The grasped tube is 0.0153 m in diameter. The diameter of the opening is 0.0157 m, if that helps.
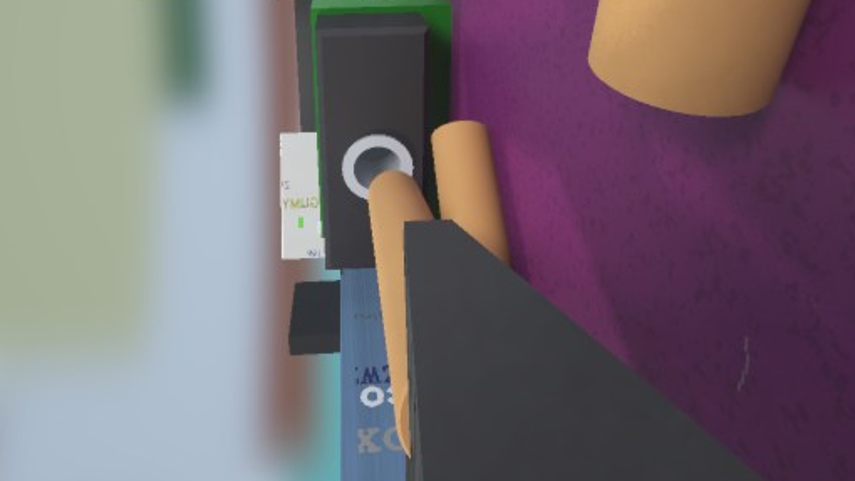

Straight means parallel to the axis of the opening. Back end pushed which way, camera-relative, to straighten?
Away from the camera.
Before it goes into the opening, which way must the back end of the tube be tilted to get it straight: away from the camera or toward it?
The back end must be tilted 15° away from the camera.
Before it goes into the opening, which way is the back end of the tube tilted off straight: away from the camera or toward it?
The back end is tilted 15° toward the camera.
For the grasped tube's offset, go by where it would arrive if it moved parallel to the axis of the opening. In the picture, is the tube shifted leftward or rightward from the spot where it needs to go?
It's shifted rightward.
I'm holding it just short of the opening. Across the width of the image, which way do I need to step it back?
To the left.
